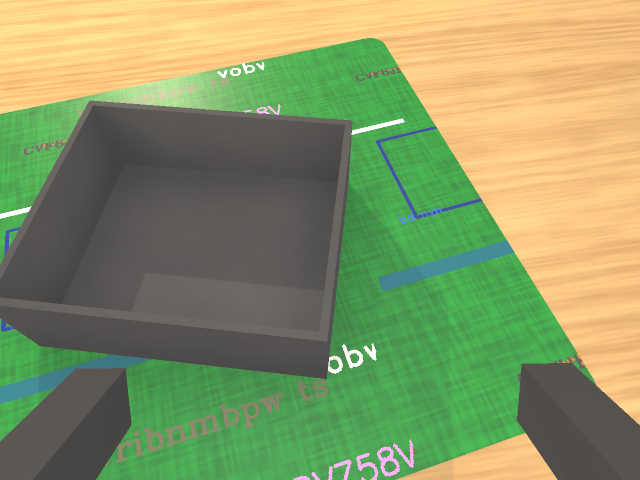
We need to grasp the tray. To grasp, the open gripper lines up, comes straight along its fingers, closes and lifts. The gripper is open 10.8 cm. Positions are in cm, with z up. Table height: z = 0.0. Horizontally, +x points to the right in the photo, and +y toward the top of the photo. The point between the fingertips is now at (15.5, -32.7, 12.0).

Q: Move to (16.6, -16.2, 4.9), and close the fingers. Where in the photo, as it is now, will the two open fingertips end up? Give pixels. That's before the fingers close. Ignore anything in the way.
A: (249, 140) and (433, 138)

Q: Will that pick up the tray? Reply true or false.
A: true

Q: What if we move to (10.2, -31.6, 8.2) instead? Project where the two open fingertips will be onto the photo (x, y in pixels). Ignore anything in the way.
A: (26, 393) and (328, 389)

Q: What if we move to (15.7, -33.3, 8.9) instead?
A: (166, 440) and (497, 436)

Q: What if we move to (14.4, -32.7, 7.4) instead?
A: (142, 428) and (443, 425)

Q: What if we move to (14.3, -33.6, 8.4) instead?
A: (125, 453) and (451, 449)
